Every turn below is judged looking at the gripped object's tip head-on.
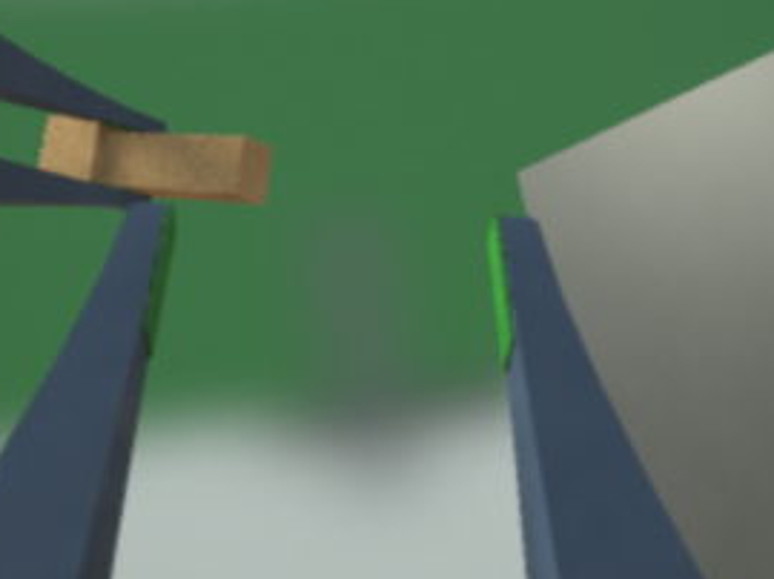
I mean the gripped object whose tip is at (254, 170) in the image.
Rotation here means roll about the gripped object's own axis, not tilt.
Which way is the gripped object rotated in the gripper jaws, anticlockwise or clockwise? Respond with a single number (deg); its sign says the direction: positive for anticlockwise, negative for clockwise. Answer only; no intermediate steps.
6
